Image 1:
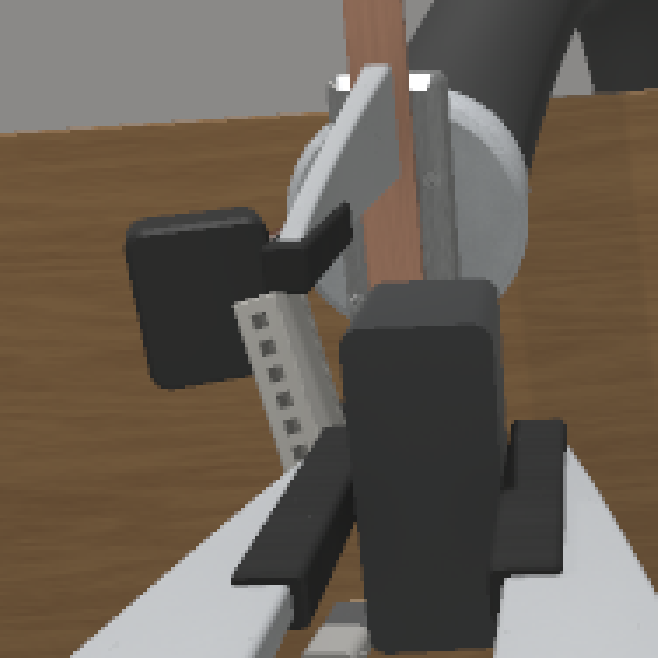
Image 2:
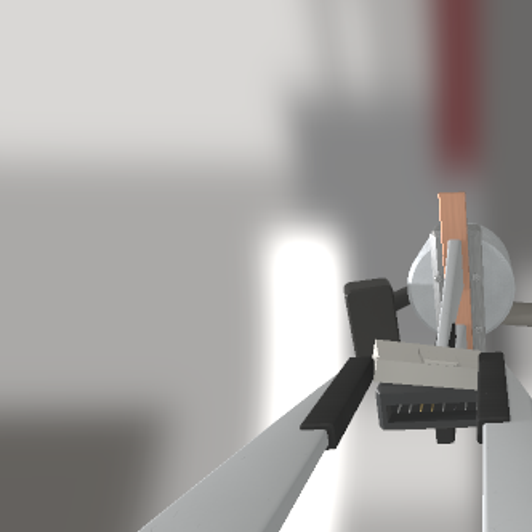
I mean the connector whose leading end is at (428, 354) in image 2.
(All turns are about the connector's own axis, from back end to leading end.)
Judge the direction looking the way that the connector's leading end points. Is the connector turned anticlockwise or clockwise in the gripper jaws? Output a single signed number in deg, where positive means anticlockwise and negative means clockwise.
-15
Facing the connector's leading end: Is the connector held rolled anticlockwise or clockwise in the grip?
Anticlockwise
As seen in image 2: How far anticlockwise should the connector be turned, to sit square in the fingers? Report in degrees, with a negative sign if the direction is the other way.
15
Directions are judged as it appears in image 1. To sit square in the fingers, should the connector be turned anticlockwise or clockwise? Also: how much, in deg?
Clockwise, 15 degrees
